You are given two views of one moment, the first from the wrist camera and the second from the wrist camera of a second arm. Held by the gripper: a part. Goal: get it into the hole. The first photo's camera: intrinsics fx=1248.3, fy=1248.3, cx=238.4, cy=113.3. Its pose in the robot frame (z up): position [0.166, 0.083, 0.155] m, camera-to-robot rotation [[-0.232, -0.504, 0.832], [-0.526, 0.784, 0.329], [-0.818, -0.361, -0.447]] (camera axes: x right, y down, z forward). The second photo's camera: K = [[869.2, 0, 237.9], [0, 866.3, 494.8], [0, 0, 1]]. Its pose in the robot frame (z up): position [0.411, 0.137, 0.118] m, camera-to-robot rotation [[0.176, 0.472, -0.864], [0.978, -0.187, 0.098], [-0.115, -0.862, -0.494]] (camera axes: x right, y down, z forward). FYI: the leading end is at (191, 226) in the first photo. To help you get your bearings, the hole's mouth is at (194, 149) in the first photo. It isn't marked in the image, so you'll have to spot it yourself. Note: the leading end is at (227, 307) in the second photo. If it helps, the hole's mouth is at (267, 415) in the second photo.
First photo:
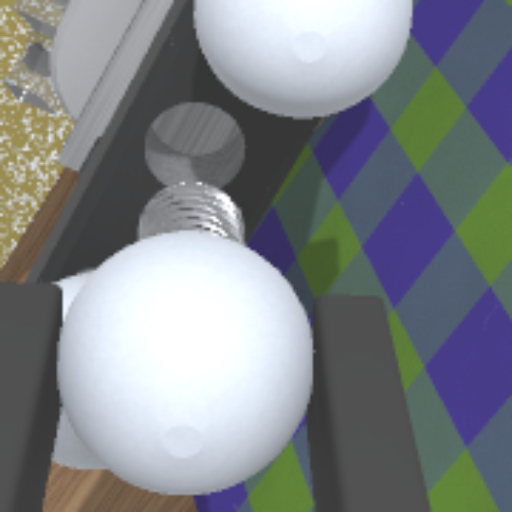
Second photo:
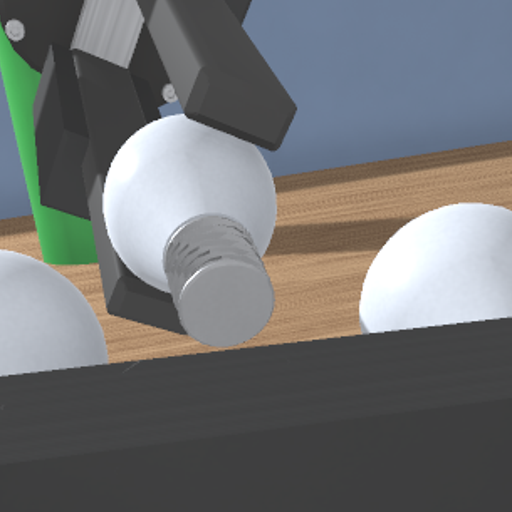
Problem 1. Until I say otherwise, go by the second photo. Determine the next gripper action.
It's lined up and straight, so push it straight in.
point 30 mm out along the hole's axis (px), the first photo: (190, 248)
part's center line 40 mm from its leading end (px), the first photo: (183, 412)
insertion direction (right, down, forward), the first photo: [-0.01, -0.39, 0.92]
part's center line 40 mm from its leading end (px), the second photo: (181, 183)
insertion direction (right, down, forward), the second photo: [0.20, 0.68, -0.71]
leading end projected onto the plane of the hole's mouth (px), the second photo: (267, 415)
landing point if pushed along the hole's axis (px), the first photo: (195, 148)
